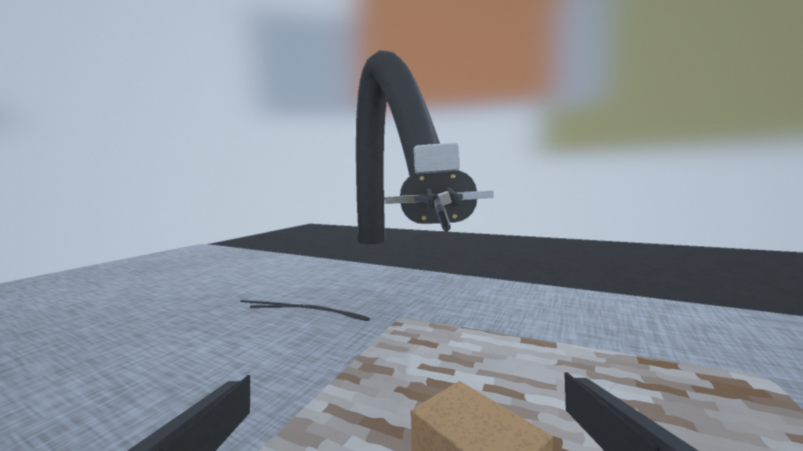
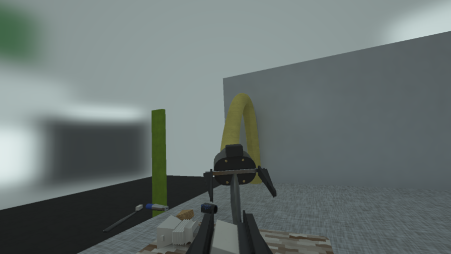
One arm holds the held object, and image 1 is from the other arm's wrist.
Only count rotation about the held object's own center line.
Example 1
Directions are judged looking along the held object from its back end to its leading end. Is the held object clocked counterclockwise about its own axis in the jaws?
No
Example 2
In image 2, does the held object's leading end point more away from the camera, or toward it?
Away
